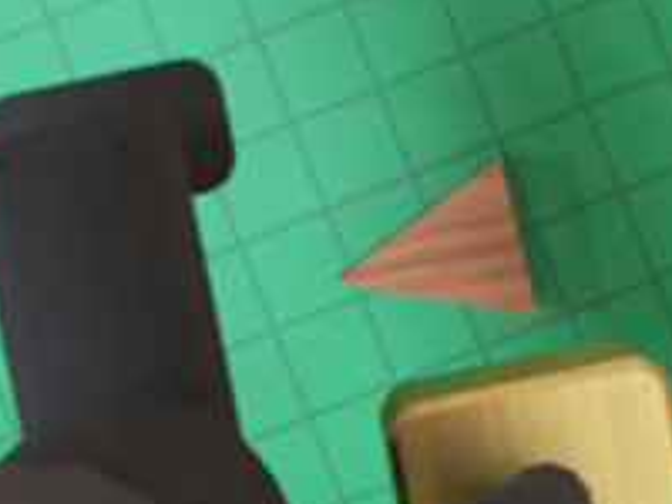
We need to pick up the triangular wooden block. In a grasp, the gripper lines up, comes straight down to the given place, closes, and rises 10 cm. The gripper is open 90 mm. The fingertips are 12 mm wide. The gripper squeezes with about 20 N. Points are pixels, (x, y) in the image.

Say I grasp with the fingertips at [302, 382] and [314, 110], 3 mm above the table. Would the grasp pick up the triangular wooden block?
No.
